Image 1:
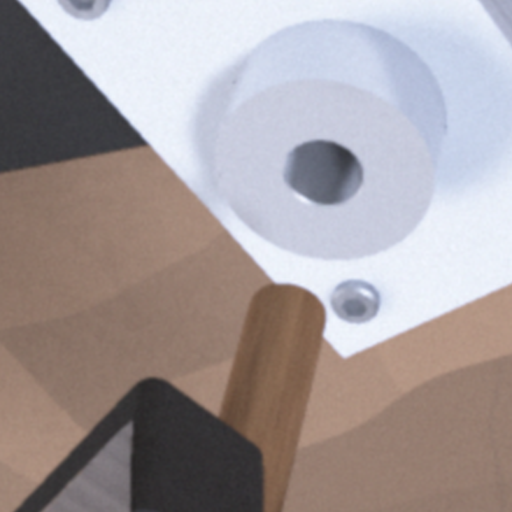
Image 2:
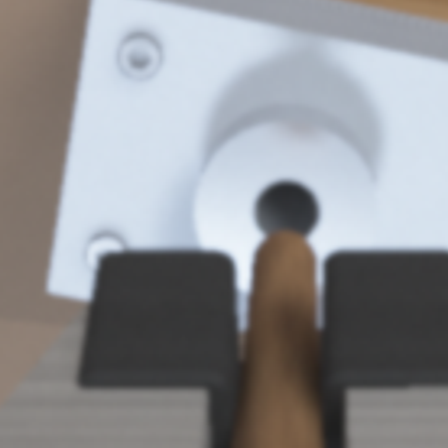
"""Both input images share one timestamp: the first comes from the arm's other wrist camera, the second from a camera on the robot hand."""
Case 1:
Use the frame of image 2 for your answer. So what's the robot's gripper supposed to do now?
It's lined up and straight, so slide it straight in.
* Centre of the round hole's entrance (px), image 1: (323, 174)
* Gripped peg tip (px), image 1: (288, 313)
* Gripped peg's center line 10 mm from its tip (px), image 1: (264, 405)
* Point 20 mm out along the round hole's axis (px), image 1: (282, 343)
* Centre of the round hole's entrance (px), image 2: (286, 212)
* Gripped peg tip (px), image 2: (284, 263)
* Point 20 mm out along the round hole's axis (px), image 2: (282, 275)
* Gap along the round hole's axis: 16.8 mm
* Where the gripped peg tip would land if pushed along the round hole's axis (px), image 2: (287, 212)
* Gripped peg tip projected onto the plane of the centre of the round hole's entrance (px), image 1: (322, 173)
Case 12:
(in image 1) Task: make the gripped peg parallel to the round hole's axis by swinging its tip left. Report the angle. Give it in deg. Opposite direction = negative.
0
